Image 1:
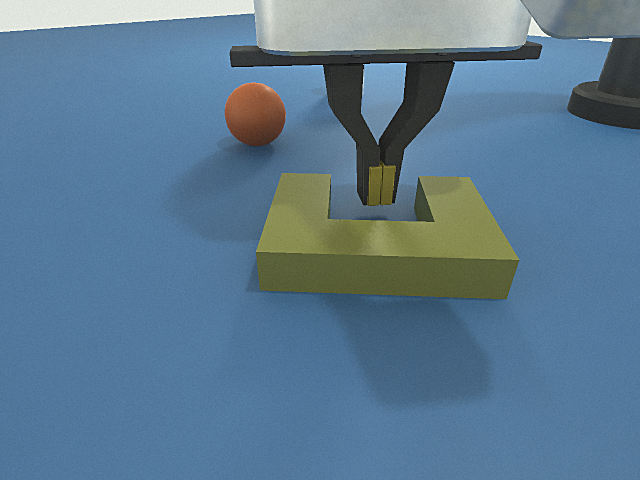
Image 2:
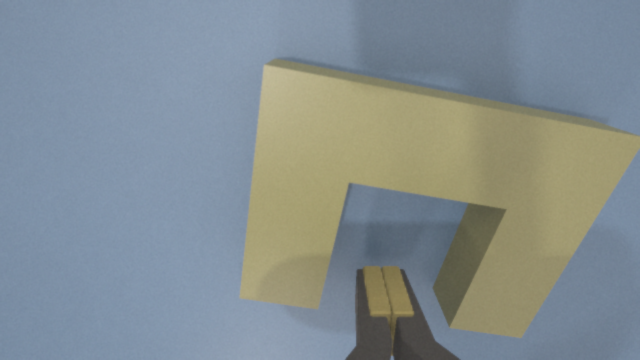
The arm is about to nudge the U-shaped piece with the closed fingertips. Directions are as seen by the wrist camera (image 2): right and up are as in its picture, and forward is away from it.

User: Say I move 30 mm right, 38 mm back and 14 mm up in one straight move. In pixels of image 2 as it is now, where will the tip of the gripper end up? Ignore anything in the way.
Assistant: [533, 281]

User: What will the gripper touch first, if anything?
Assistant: Nothing

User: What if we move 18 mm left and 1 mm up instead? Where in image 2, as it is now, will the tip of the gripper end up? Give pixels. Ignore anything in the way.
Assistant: [328, 282]

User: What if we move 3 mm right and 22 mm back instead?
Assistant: [401, 311]

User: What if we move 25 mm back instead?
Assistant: [394, 314]

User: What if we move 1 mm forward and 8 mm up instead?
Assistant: [378, 262]

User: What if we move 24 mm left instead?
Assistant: [311, 286]
